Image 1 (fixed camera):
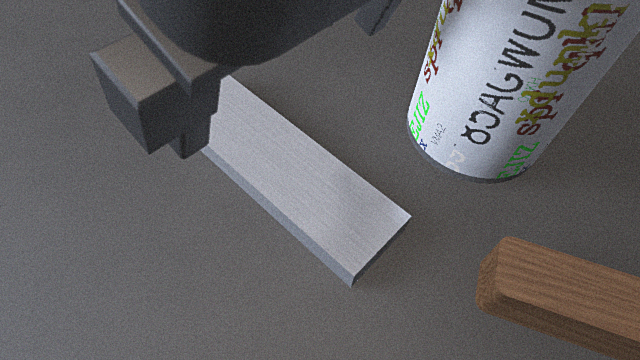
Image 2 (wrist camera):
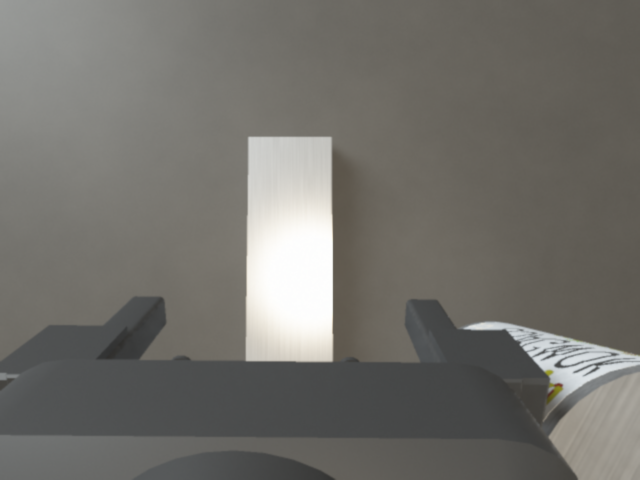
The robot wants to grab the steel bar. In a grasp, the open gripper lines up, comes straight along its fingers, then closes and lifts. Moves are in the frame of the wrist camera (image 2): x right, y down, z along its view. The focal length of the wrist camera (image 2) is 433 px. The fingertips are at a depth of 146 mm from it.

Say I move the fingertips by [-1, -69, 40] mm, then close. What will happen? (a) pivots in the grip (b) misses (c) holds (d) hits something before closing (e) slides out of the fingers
b
